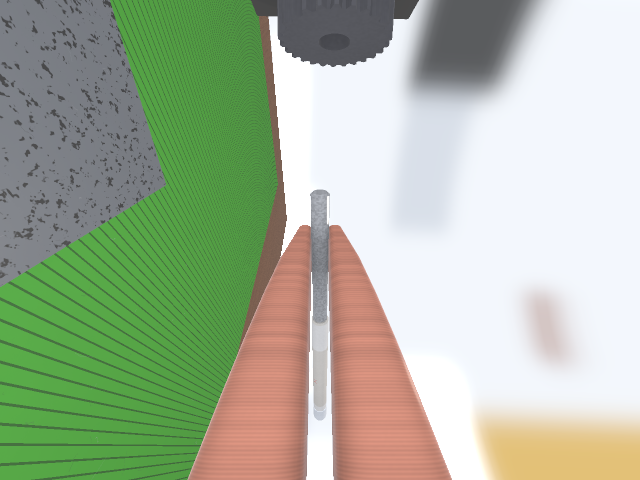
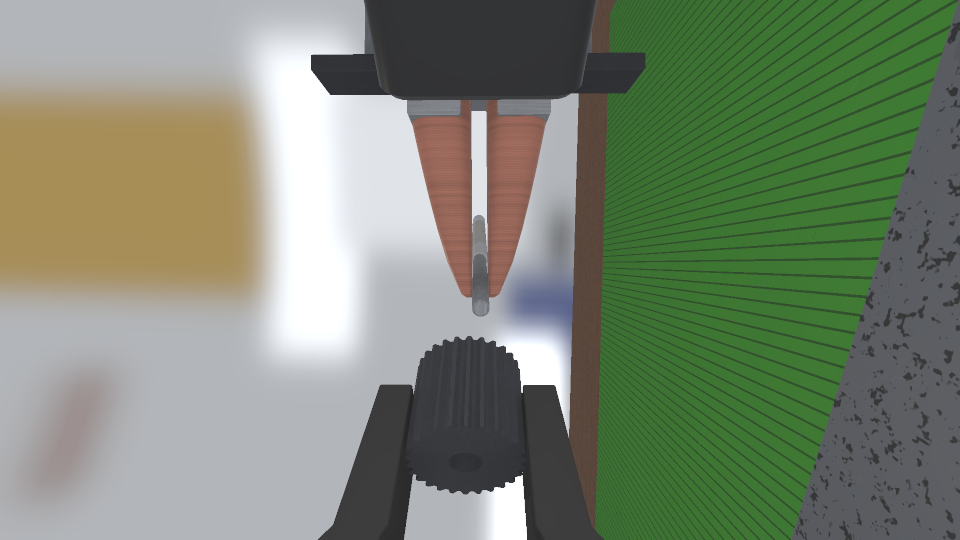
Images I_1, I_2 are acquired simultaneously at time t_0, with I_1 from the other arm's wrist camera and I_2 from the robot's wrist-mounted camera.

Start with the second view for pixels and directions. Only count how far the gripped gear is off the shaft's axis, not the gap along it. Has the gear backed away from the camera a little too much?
Yes
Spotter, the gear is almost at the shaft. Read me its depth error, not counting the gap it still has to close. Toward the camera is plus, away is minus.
-2.0 mm
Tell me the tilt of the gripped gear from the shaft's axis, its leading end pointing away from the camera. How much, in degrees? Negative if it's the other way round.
-17
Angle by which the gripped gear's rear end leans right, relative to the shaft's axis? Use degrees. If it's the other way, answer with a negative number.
-1
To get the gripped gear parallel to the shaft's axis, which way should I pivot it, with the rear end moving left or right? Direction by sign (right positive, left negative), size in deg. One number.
1
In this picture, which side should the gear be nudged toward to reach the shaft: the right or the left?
It should be nudged toward the right.
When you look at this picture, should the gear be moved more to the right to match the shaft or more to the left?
right
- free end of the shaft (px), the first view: (319, 192)
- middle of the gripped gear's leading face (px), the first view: (334, 42)
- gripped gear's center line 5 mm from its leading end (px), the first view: (335, 14)
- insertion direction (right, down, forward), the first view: [0.00, 0.85, 0.53]
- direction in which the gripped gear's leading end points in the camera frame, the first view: [-0.02, 0.97, 0.25]
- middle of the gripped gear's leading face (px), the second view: (468, 372)
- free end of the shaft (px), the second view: (480, 309)
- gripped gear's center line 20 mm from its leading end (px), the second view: (466, 450)
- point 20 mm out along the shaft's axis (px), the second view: (481, 339)
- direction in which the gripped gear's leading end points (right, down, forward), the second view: [0.01, -0.58, 0.81]
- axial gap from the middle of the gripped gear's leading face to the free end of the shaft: 32.8 mm
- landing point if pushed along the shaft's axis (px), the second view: (470, 315)
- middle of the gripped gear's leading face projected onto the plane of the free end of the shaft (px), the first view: (330, 189)
